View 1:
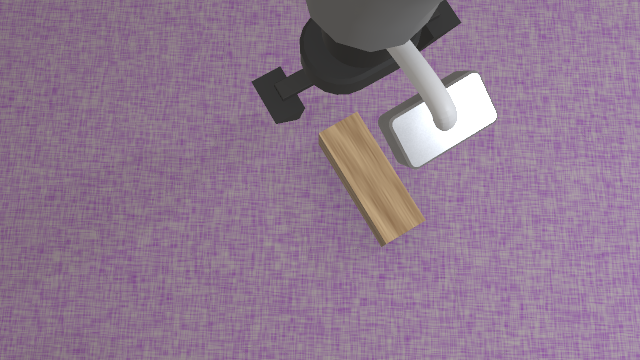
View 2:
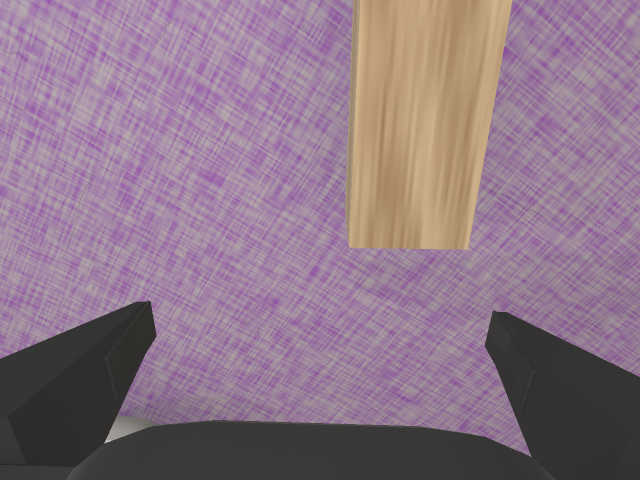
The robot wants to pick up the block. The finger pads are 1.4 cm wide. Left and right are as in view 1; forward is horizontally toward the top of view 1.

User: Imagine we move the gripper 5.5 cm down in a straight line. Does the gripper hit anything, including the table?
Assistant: Yes.
